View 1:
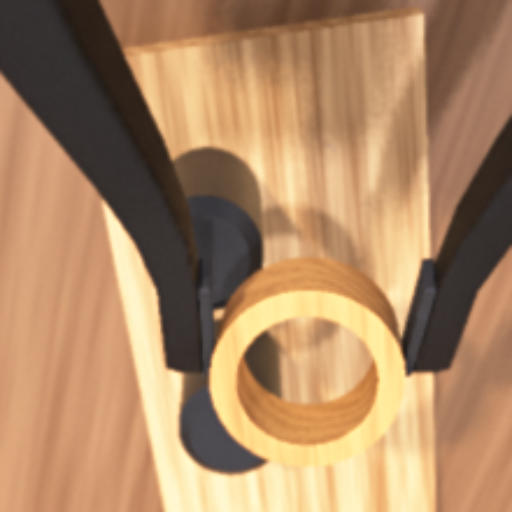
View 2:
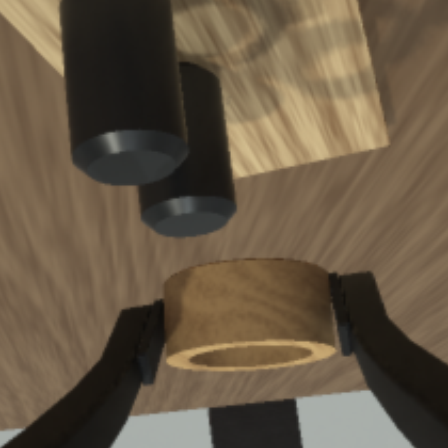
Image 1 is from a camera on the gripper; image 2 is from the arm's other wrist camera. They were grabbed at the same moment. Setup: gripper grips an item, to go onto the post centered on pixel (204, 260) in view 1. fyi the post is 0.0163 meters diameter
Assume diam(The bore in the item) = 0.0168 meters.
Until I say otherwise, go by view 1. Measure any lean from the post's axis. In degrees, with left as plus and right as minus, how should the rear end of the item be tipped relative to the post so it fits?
-3.9°
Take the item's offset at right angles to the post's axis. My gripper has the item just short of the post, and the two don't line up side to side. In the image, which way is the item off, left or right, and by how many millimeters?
Right, 13 mm
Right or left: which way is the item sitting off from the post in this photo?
right
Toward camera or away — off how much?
5 mm away from the camera.
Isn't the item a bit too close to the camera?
No
